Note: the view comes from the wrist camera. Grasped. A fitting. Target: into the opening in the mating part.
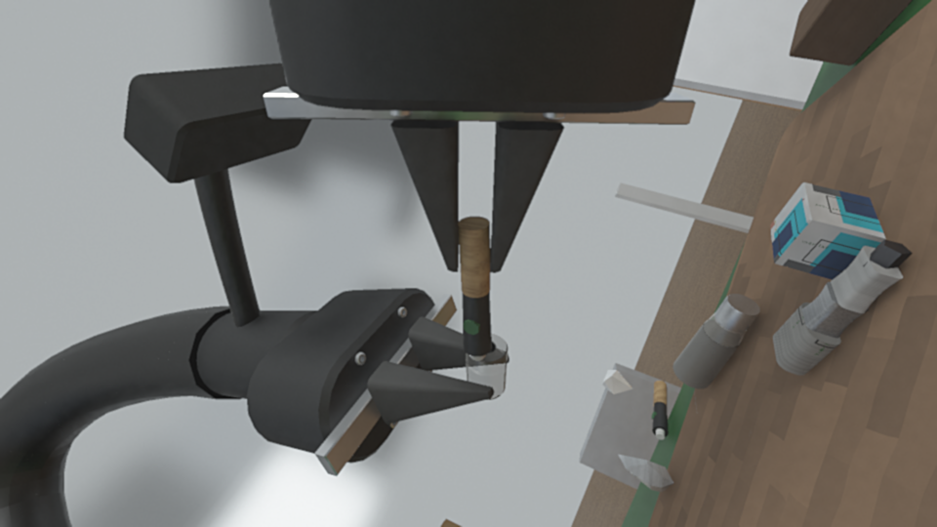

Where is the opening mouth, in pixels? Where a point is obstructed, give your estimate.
(486, 346)
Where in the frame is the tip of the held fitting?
(477, 355)
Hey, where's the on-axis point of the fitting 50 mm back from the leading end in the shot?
(474, 244)
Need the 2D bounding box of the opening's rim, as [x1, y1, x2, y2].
[478, 340, 495, 352]
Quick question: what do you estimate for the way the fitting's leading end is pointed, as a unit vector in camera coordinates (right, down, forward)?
[0.03, 0.85, 0.53]
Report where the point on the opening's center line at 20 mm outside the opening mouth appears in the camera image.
(487, 307)
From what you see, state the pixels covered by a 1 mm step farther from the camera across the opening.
1.8
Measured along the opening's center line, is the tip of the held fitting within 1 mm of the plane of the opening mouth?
Yes
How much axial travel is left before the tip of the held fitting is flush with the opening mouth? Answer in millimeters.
0 mm
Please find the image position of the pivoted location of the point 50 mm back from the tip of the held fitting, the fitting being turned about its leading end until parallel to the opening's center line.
(478, 244)
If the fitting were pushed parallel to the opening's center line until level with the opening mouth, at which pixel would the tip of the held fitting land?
(477, 355)
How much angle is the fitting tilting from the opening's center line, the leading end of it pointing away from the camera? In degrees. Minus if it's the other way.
0
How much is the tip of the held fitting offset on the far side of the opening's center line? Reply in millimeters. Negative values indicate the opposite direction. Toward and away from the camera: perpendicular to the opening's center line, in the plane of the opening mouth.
-5
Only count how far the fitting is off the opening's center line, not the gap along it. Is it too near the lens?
Yes
